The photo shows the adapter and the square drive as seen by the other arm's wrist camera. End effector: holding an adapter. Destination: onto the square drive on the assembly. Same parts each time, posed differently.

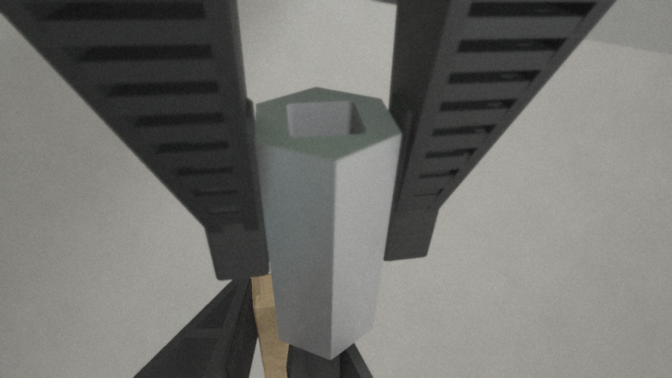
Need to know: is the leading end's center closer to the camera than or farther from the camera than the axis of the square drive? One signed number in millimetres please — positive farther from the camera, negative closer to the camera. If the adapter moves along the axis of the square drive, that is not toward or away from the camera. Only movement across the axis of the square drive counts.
-11
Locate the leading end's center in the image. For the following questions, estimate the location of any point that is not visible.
x=323, y=311
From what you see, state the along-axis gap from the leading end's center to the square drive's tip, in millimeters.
3 mm

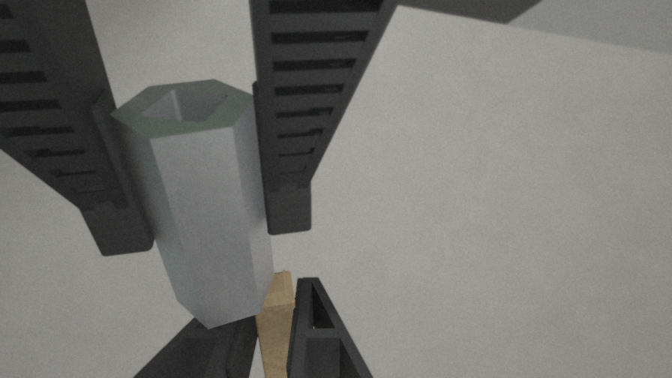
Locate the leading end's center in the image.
x=227, y=287
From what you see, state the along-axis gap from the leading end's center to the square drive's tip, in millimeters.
1 mm

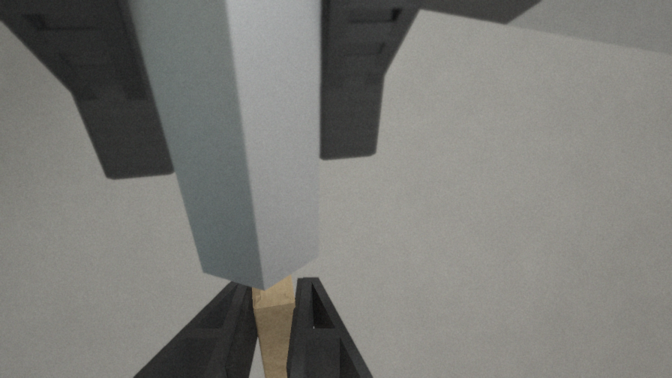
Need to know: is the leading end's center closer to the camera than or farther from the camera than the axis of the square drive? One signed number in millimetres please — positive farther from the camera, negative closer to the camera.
-10
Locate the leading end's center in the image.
x=260, y=242
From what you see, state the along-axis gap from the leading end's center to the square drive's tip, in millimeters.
24 mm

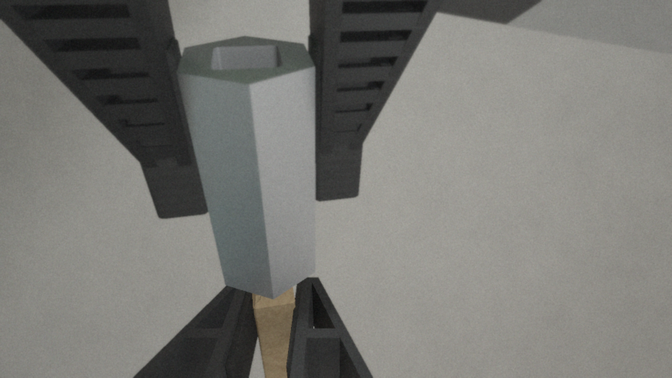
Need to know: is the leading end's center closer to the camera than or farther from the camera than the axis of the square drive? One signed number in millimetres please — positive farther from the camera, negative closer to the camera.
0
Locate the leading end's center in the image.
x=269, y=260
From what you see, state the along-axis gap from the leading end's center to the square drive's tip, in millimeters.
8 mm

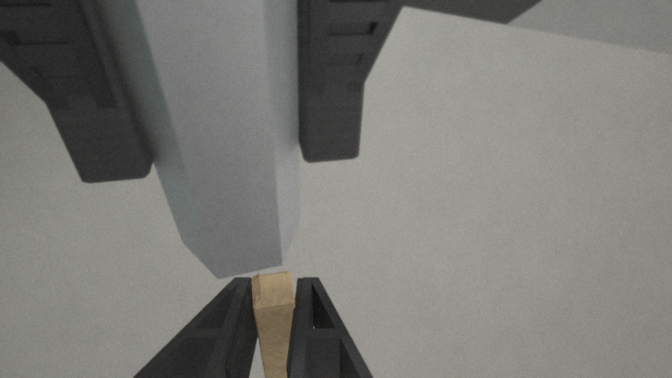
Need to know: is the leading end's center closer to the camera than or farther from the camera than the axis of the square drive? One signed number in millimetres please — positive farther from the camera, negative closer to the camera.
-5
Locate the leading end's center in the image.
x=243, y=231
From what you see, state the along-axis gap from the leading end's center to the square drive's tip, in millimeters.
22 mm

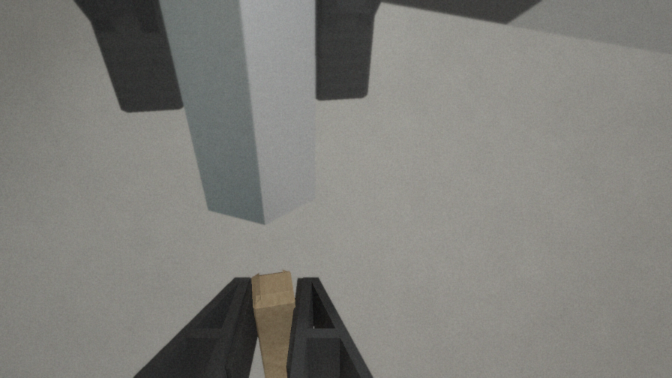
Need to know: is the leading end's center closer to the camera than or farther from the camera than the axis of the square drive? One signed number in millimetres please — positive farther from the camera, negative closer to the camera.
0
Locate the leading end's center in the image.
x=261, y=187
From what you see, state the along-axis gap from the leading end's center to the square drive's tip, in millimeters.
28 mm

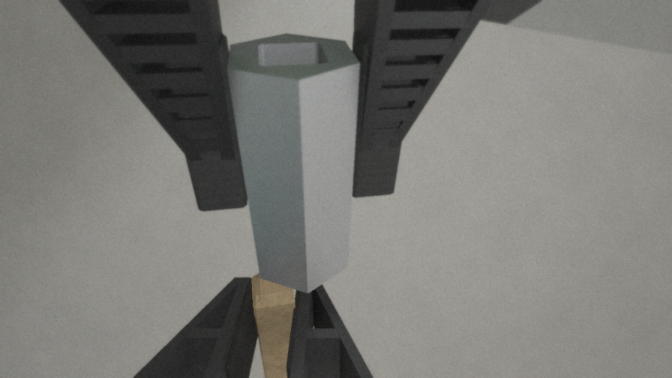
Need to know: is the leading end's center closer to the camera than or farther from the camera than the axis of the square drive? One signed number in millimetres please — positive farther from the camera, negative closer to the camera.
0
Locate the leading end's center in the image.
x=302, y=254
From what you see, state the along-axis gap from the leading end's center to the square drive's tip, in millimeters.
8 mm

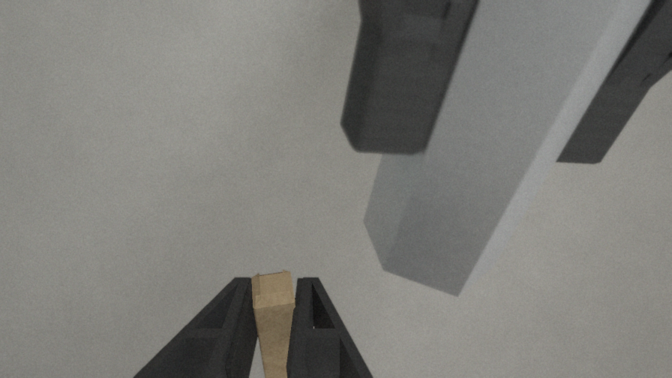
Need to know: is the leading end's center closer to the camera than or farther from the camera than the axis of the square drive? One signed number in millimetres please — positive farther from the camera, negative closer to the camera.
-13
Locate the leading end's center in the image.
x=426, y=244
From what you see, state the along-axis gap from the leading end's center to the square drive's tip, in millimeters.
28 mm
